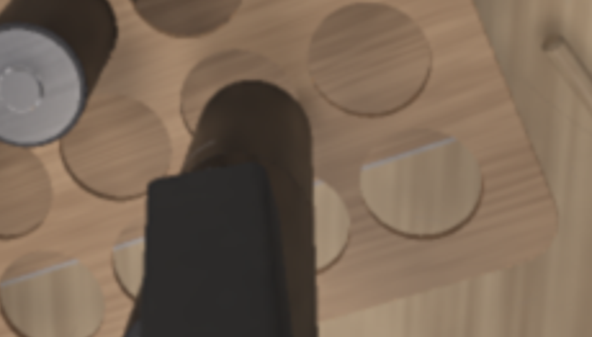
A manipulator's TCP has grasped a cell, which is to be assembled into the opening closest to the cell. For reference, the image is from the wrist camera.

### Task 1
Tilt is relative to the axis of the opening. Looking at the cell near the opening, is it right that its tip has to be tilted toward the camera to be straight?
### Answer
Yes
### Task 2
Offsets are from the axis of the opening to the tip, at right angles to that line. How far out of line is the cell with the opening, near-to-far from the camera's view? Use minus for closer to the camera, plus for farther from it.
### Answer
+4.8 mm
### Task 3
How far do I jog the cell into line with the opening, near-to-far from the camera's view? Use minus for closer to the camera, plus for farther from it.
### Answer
-4.8 mm
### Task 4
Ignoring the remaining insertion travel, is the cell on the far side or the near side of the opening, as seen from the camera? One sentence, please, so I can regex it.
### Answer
It is on the far side.
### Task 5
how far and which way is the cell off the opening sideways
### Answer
3.3 mm right
